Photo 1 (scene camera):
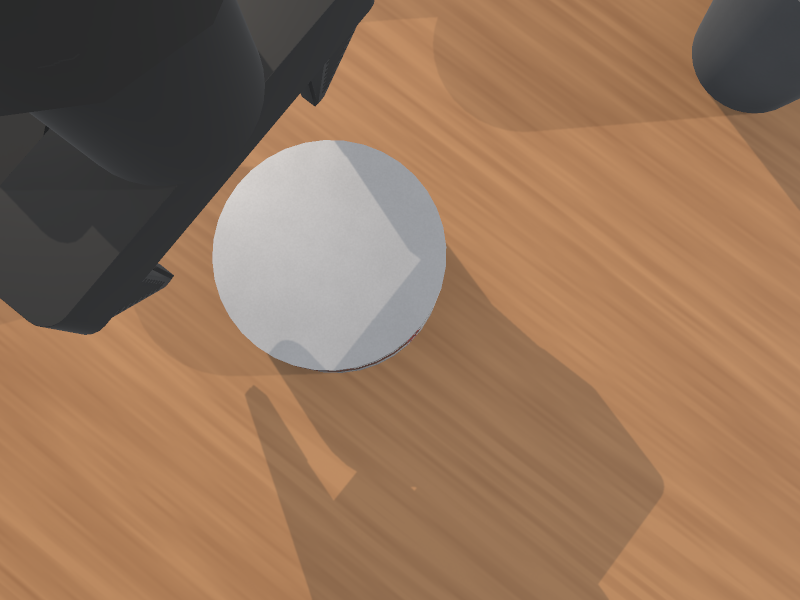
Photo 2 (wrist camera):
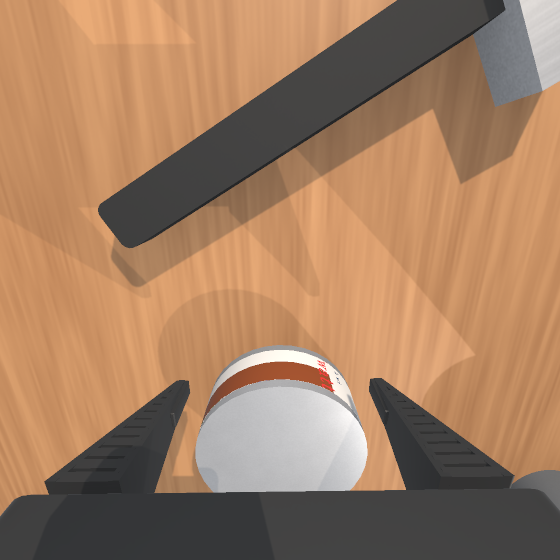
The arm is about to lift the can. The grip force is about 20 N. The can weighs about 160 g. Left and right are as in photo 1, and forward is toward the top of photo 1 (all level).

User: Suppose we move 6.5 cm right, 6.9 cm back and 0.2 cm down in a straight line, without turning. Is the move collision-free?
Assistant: No
